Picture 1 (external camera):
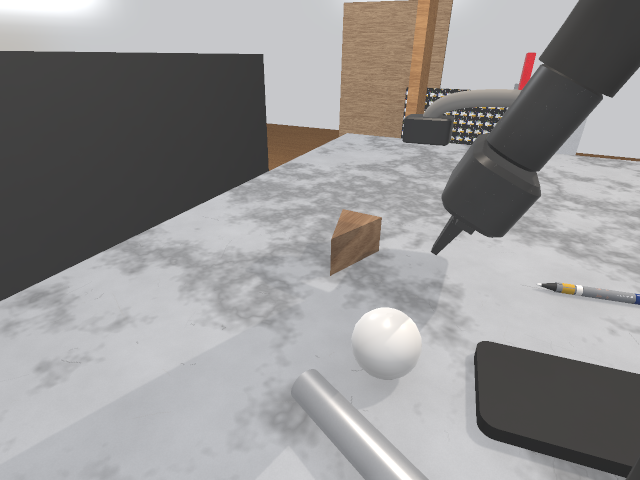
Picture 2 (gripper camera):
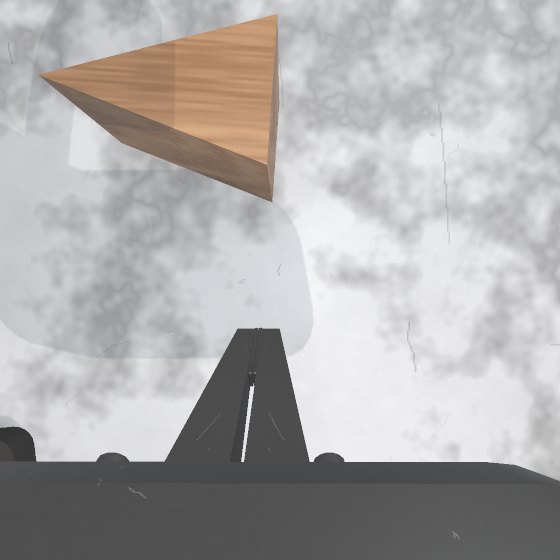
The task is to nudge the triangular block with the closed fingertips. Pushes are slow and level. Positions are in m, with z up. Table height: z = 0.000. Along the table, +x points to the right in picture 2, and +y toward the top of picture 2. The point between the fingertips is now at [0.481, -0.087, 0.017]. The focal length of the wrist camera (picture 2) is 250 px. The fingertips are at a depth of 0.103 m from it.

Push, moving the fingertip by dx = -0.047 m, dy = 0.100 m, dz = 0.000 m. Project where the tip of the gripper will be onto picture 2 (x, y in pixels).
[142, 88]

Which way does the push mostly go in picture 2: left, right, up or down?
up

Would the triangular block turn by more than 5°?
Yes.

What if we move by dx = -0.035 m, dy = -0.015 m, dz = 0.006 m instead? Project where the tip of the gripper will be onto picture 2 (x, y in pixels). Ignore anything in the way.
[167, 374]

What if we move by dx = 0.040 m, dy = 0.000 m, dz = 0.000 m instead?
[355, 333]
